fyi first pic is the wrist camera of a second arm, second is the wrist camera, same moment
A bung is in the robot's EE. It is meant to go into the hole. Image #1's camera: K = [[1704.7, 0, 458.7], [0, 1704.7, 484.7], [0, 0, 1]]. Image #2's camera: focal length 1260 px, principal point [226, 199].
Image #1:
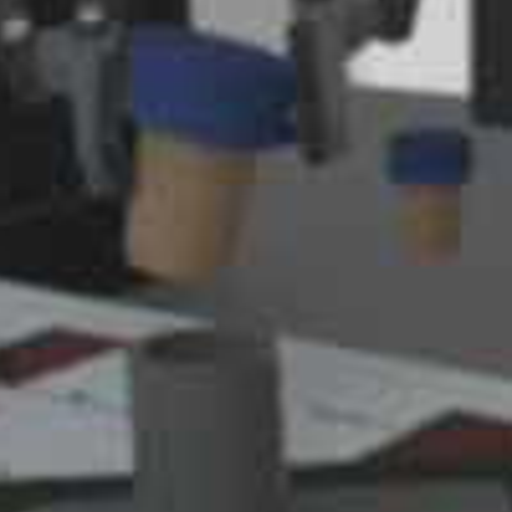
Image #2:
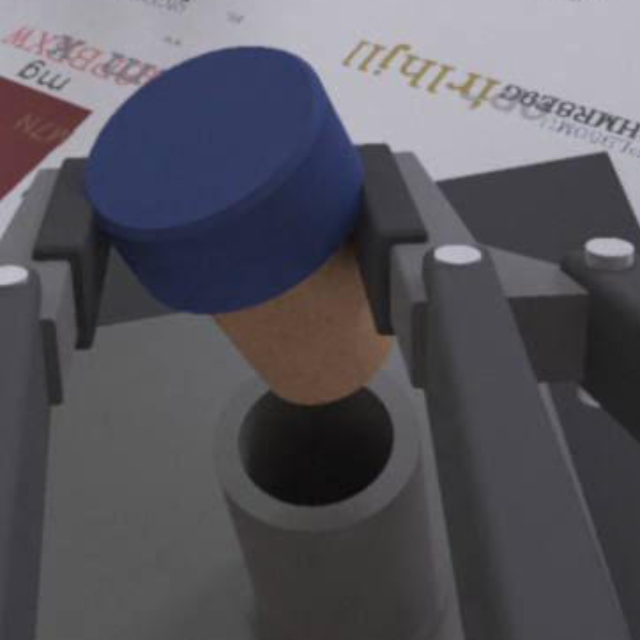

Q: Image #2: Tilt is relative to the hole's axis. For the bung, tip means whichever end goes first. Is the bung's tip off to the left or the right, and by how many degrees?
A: The right, 14.3°
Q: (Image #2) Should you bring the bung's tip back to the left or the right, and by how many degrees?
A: The left, 14.3°
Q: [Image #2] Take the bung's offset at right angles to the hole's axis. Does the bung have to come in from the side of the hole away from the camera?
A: Yes
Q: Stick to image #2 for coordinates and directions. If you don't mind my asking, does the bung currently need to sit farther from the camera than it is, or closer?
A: closer
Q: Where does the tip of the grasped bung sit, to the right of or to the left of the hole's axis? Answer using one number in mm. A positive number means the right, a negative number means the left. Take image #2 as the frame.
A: 4.0
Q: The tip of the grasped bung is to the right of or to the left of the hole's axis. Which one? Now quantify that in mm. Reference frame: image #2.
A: Right, 4.0 mm
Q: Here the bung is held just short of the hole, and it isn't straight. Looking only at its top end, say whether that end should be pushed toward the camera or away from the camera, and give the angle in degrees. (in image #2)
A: Toward the camera, 2.2°
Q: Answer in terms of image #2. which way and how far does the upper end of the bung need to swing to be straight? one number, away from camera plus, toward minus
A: -2.2°
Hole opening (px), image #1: [202, 347]
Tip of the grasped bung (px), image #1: [175, 263]
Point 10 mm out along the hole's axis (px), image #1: [198, 299]
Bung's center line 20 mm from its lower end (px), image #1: [194, 164]
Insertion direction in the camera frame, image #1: [0.01, 0.93, 0.37]
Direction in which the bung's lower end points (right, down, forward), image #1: [-0.24, 0.90, 0.36]
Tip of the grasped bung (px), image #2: [325, 343]
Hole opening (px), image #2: [315, 437]
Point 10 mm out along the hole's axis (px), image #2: [307, 398]
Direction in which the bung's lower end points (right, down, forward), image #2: [0.41, 0.65, 0.64]
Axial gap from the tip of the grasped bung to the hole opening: 18.1 mm
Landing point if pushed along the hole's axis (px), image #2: [339, 418]
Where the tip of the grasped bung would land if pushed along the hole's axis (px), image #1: [181, 352]
